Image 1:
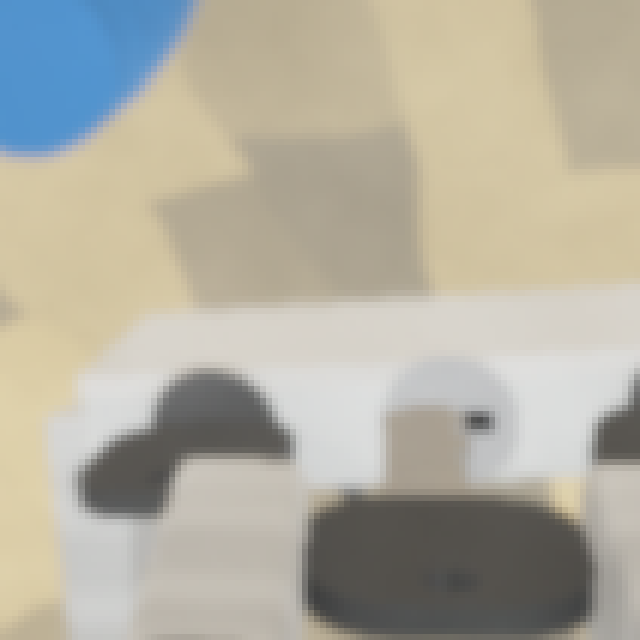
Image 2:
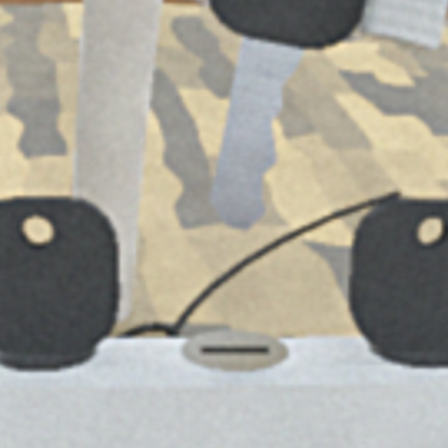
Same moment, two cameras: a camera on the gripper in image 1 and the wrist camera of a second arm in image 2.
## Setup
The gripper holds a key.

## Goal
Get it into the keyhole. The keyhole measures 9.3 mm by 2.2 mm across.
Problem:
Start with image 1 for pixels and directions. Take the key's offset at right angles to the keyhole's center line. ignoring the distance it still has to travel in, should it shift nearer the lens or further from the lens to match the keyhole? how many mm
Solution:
further from the lens, 6.0 mm

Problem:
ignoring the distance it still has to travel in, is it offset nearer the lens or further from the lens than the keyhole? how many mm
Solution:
nearer the lens, 6.0 mm

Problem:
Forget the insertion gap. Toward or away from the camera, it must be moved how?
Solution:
Away from the camera

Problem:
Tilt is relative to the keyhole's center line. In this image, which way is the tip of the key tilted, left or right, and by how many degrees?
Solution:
Left, 9 degrees

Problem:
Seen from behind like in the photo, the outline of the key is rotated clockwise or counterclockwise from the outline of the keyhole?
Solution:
clockwise

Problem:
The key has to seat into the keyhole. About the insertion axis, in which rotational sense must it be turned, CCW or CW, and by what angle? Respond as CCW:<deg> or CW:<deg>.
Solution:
CCW:7

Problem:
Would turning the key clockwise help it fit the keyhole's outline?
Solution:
No.

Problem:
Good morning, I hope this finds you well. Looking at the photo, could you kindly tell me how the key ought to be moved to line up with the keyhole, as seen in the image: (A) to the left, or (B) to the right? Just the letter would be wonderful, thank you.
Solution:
B

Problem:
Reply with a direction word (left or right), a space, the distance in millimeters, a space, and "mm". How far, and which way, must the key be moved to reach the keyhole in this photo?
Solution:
right 2.4 mm

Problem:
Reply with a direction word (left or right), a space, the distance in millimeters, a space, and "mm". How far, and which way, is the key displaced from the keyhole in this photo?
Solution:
left 2.4 mm

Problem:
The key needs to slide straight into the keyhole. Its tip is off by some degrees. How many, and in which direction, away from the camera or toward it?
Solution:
5 degrees, away from the camera.

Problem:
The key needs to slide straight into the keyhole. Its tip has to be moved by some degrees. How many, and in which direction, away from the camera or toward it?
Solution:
5 degrees, toward the camera.
